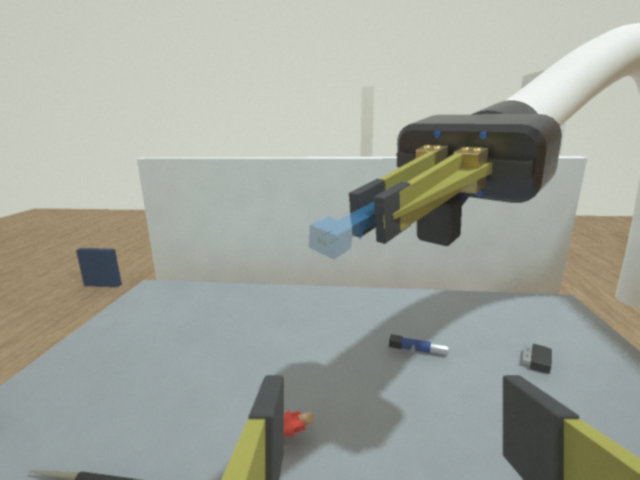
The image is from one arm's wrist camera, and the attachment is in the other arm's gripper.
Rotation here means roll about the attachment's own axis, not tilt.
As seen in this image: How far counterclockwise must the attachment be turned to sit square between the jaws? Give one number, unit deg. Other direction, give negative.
10
